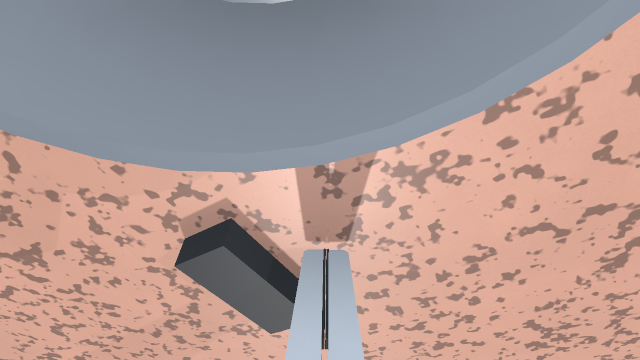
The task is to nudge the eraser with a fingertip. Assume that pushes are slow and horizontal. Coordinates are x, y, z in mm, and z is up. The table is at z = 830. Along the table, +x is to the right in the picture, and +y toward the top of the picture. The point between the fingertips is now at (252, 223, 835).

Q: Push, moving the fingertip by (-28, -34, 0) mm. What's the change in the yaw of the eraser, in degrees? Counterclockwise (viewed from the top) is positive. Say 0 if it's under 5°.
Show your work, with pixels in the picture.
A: The push goes from (326, 254) to (259, 302).
In the picture, it goes mostly left.
The center of mass is at (253, 282).
The push's line passes below the center of mass.
Pushing left, below the center of mass, turns it clockwise.
Answer: -44

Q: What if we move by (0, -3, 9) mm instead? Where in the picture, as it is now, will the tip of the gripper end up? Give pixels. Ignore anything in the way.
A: (325, 280)

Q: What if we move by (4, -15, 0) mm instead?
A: (336, 279)

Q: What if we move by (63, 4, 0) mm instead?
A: (502, 251)
